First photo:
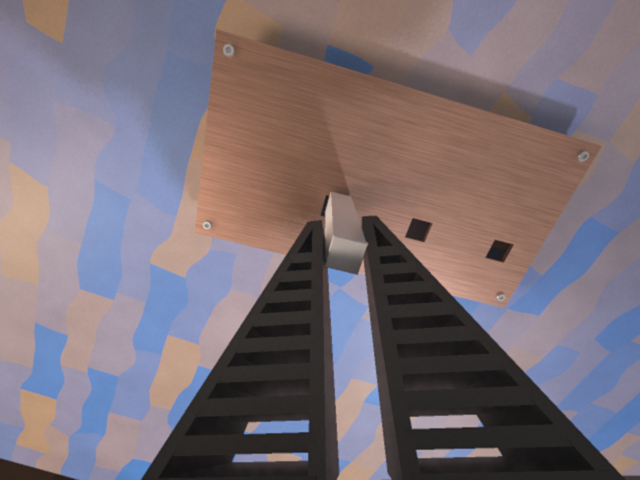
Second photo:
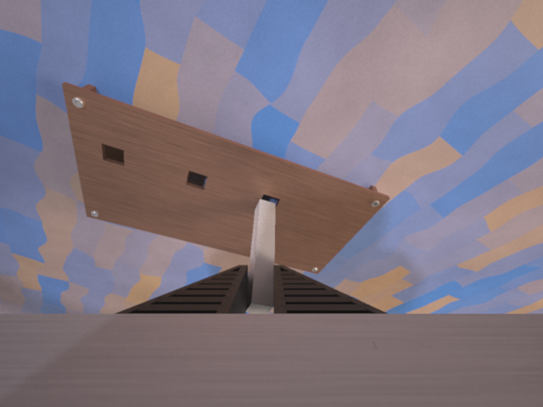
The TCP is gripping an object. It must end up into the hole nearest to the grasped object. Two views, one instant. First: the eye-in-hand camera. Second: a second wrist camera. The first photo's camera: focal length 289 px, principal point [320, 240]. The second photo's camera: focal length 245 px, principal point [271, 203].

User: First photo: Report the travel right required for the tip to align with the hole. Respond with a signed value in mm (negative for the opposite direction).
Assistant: -2

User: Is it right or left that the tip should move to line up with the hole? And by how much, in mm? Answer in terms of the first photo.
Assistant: 2 mm left

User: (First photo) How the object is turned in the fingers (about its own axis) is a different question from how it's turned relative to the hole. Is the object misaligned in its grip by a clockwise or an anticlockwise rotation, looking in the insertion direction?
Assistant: Clockwise

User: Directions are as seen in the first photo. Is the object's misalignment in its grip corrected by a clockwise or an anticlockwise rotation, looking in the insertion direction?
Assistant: Anticlockwise

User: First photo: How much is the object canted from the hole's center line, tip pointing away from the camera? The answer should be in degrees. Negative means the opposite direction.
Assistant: 1.6

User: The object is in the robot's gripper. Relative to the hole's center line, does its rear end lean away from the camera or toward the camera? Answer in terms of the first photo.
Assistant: Toward

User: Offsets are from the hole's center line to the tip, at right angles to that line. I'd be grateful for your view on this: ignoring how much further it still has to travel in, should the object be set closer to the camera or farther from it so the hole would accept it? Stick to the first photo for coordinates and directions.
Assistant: farther

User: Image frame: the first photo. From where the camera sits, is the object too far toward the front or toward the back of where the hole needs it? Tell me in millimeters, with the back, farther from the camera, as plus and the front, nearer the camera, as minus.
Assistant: -2 mm

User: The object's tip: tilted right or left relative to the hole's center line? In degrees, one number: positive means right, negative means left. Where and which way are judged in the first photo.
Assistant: 0.5

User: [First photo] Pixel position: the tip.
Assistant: [338, 203]

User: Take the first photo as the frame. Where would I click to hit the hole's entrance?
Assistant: [333, 208]

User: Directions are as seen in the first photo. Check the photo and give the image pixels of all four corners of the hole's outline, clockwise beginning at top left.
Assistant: [325, 194], [347, 200], [341, 221], [320, 215]

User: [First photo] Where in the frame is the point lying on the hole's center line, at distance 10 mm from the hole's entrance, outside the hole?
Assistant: [334, 214]

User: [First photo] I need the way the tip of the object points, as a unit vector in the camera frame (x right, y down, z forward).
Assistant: [0.03, -0.35, 0.94]

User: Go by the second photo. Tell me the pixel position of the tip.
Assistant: [265, 206]

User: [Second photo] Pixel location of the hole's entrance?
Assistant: [268, 202]

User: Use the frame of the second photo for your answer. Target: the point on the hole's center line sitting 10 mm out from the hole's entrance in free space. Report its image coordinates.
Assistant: [268, 215]

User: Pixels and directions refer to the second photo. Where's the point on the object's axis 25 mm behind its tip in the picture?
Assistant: [262, 243]

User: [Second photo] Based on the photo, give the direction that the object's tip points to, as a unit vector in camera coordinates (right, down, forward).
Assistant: [0.02, -0.69, 0.72]

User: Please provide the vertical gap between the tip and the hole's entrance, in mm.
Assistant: 1

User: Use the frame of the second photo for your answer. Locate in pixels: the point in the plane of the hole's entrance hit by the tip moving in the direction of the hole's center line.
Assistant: [265, 205]

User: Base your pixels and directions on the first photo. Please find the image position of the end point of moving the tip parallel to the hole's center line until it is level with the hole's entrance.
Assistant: [338, 203]

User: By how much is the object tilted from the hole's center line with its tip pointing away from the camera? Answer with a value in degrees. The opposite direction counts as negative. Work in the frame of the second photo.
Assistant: -1.5

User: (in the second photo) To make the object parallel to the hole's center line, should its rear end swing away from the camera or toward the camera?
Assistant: Toward
